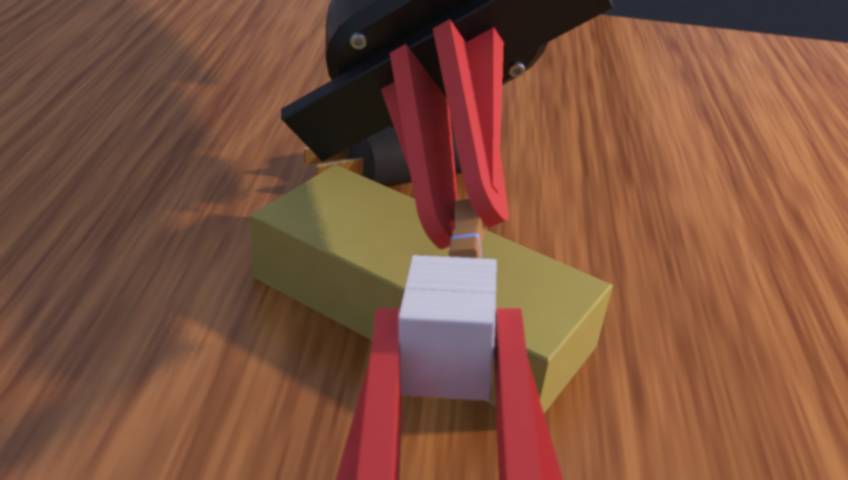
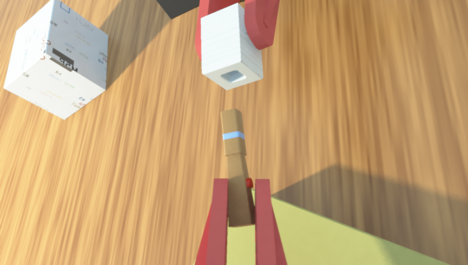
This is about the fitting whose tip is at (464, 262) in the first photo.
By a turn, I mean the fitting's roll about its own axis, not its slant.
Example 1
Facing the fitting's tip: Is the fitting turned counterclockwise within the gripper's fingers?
no
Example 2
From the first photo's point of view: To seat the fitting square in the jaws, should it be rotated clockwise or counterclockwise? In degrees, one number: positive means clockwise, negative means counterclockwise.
-20.3
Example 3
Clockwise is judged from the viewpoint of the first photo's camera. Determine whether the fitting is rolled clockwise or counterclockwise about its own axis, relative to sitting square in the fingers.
clockwise
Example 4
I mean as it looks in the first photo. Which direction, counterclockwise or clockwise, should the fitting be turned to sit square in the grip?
counterclockwise
